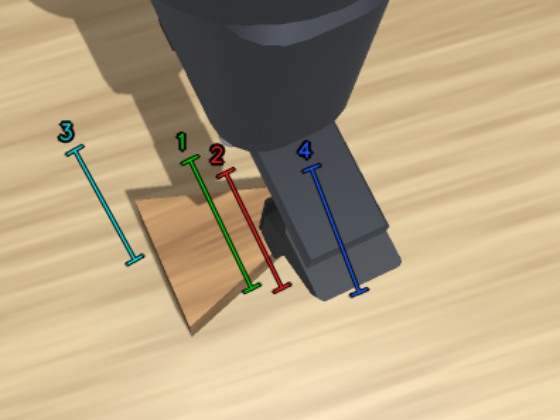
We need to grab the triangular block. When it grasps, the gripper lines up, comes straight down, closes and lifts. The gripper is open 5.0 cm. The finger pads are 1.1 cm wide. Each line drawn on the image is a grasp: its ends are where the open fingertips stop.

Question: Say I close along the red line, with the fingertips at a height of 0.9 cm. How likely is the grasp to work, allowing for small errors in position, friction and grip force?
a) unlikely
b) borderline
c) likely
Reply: c
